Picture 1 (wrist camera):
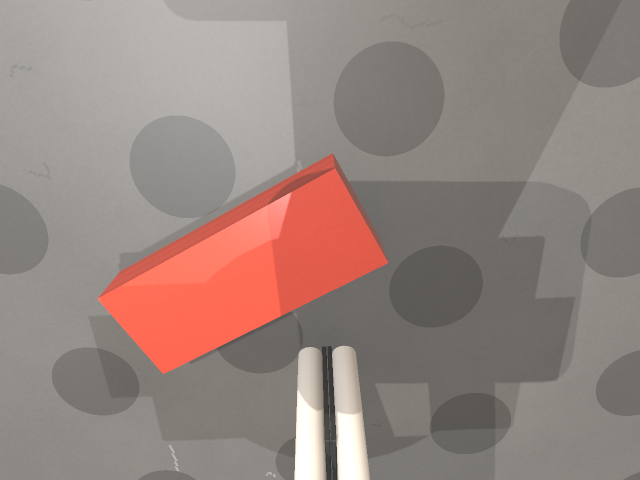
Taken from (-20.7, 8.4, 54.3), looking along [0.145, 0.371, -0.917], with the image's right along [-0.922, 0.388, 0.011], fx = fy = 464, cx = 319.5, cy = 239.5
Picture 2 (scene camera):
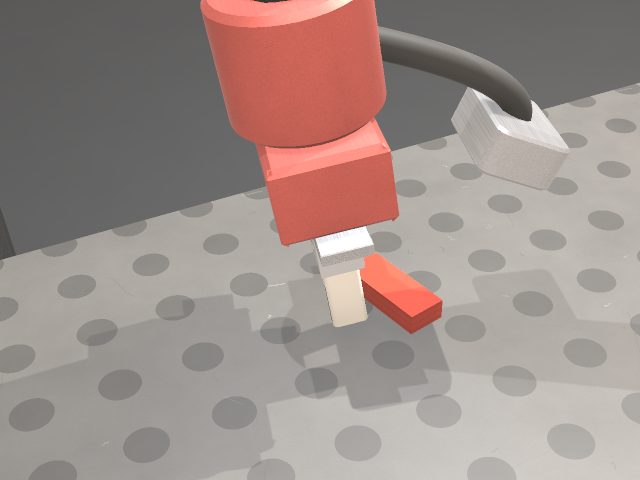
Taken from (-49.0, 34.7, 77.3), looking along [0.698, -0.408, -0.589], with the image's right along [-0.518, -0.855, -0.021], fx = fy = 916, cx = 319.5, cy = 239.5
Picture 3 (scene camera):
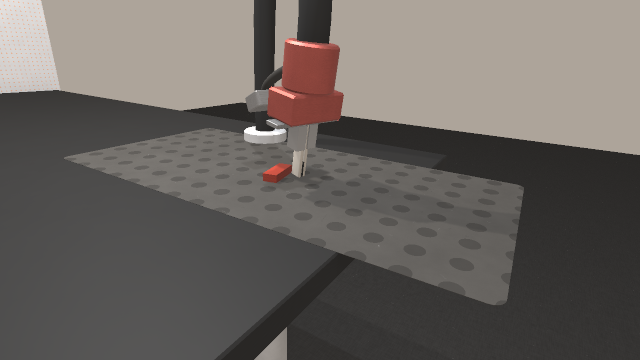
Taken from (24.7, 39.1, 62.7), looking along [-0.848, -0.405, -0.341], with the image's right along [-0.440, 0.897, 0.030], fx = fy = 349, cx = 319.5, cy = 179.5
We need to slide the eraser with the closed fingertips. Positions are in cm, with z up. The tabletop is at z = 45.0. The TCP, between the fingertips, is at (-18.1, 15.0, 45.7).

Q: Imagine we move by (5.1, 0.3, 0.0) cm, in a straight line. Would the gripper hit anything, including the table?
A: No.
